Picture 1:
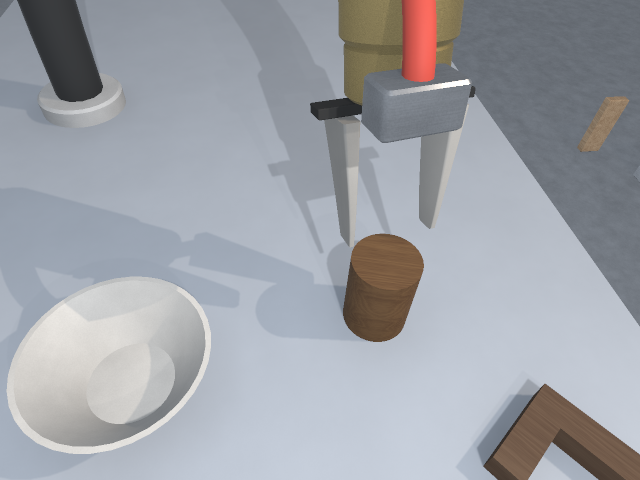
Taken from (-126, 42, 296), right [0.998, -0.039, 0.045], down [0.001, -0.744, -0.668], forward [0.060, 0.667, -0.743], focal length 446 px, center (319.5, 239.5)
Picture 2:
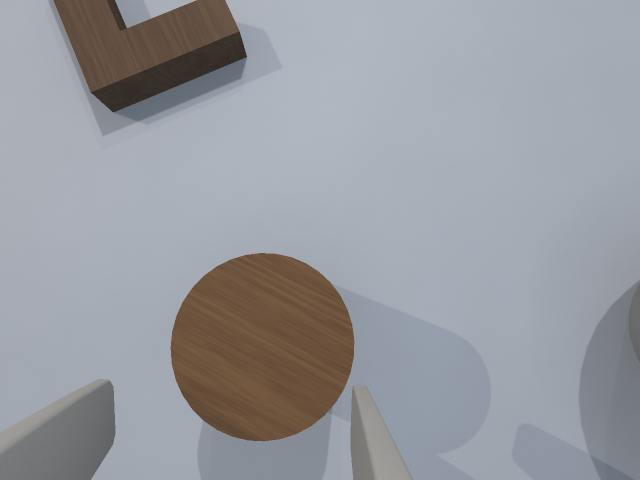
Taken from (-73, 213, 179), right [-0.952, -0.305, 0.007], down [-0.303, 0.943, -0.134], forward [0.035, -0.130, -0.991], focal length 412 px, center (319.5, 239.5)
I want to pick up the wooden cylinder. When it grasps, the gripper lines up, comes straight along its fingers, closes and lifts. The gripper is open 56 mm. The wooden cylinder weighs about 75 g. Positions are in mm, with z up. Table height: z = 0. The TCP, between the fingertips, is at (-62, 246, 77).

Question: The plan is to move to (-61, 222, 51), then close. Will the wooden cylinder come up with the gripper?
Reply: Yes.
